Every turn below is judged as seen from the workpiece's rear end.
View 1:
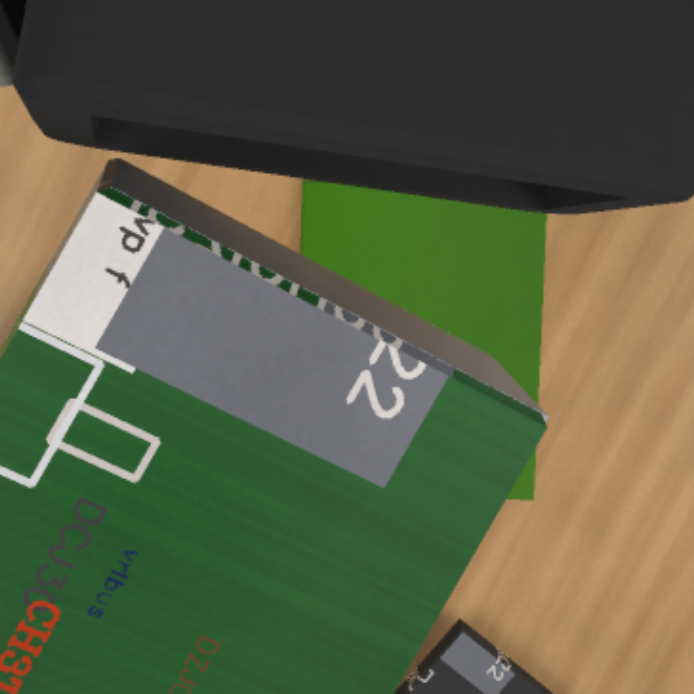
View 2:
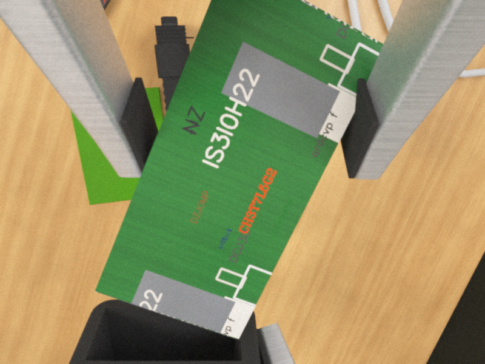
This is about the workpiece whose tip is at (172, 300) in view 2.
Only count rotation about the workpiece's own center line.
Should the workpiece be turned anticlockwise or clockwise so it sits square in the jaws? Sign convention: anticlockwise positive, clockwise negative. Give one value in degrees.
-6.4
